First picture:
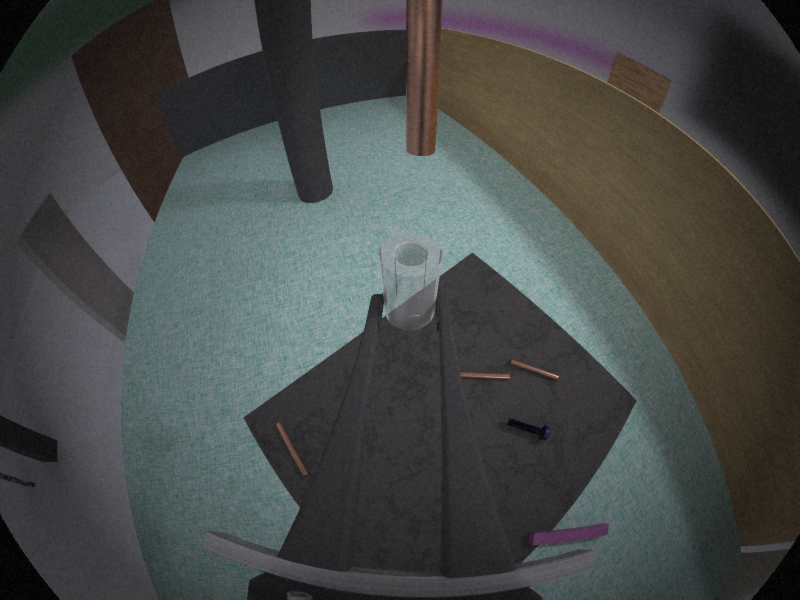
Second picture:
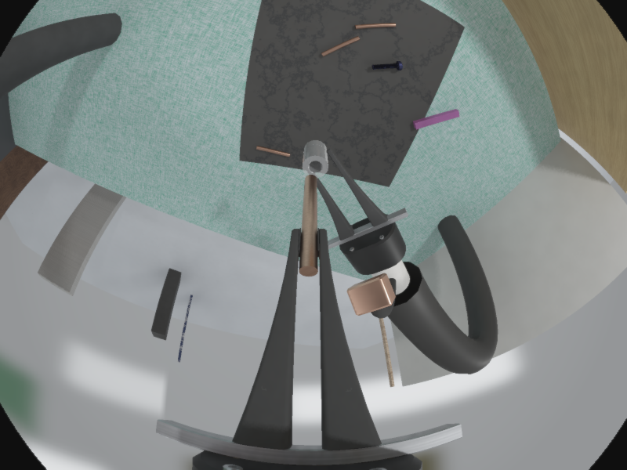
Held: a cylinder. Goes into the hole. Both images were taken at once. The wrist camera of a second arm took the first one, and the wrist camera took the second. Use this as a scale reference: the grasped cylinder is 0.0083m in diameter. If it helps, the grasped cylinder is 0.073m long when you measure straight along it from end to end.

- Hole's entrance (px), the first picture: (410, 252)
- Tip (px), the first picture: (420, 150)
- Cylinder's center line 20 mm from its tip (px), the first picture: (422, 83)
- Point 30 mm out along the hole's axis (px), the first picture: (412, 173)
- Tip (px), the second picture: (310, 179)
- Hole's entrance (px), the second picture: (315, 167)
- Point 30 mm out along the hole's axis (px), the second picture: (315, 187)
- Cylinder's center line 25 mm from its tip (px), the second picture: (310, 202)
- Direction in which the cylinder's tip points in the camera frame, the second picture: [-0.01, -0.71, 0.71]
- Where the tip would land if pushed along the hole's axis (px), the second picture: (311, 157)
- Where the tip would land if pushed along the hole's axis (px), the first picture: (417, 235)

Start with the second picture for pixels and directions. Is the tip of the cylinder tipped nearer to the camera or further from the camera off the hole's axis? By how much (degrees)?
0 deg

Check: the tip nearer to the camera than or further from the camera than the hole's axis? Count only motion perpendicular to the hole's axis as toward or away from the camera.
Nearer

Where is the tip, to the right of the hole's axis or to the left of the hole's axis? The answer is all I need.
Left

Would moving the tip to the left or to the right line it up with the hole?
Right
